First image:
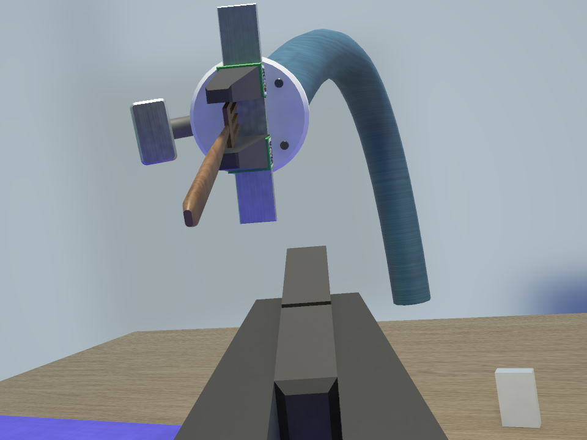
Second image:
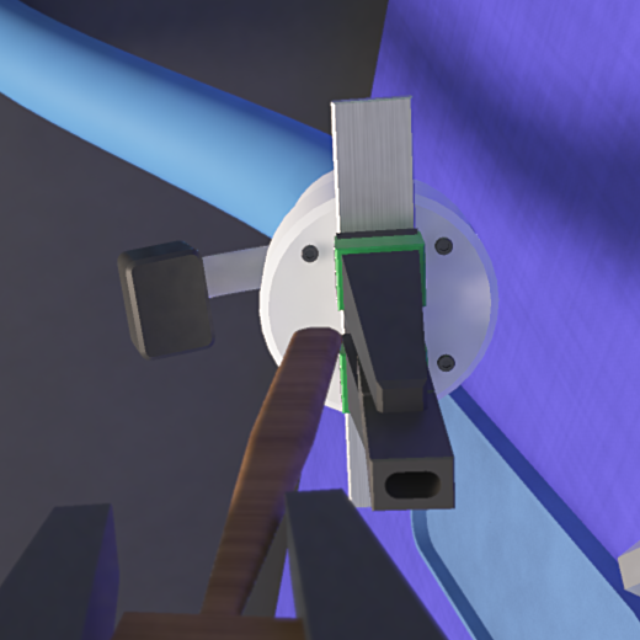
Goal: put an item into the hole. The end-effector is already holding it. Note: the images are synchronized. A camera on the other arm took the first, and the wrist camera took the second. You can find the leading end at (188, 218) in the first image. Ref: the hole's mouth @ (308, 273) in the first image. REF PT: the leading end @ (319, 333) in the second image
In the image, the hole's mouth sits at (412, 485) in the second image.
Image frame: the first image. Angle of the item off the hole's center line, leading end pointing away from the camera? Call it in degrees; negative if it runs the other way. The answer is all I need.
5
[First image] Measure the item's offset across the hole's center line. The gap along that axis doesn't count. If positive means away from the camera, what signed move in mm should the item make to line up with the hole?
+2.7 mm
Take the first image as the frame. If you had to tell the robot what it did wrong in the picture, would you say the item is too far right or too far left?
I'd say it's too far left.
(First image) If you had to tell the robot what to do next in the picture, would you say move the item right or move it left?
I'd say move it right.
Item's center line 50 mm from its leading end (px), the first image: (211, 164)
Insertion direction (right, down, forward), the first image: [-0.02, 0.29, -0.96]
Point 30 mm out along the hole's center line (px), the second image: (427, 559)
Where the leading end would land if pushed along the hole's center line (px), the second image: (318, 320)
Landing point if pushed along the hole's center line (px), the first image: (182, 227)
